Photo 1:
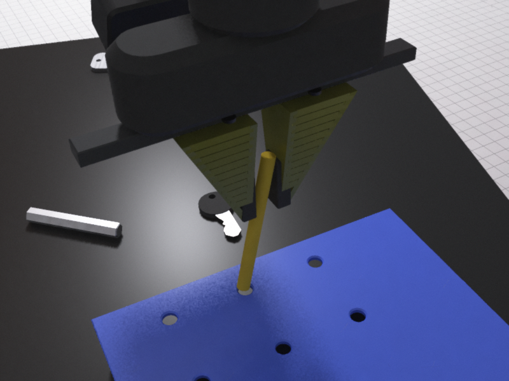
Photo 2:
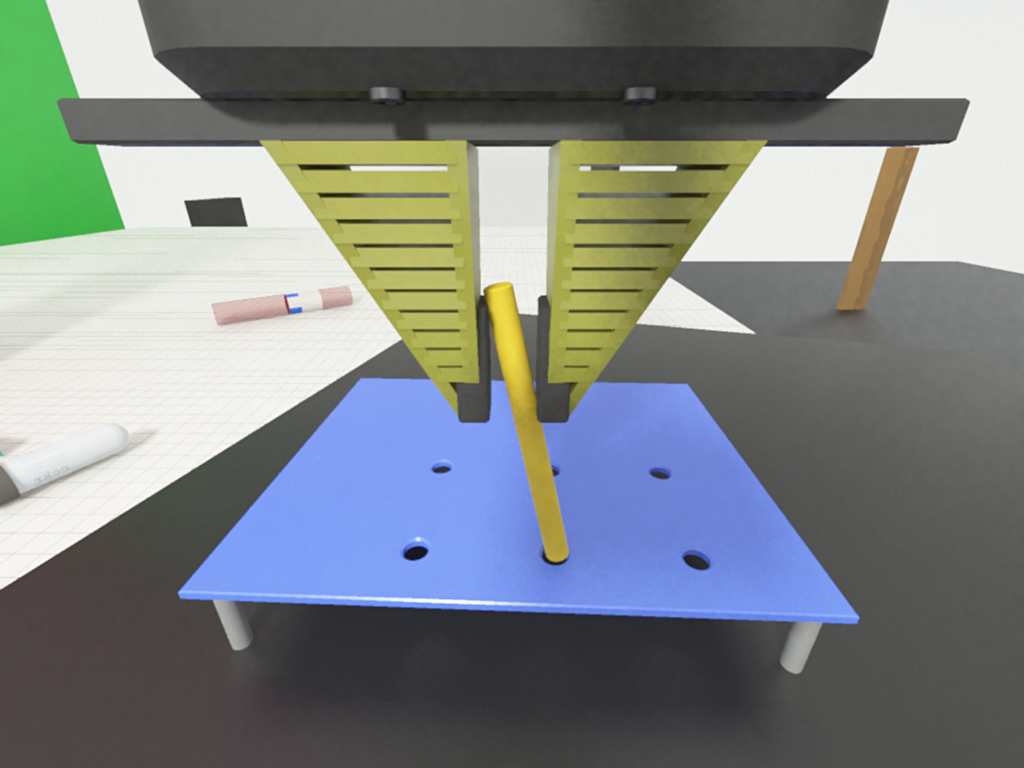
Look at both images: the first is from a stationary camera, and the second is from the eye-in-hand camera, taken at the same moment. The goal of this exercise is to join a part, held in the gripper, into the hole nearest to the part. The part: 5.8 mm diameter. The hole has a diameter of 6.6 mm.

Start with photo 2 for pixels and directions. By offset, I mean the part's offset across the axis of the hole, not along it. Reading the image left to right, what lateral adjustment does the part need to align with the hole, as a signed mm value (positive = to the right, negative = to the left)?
-0.8 mm
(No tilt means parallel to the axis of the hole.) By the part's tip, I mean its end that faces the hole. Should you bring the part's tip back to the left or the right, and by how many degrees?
The left, 12°
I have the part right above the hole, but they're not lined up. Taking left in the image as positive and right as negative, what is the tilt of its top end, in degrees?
12°
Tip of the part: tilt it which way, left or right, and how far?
12° to the left
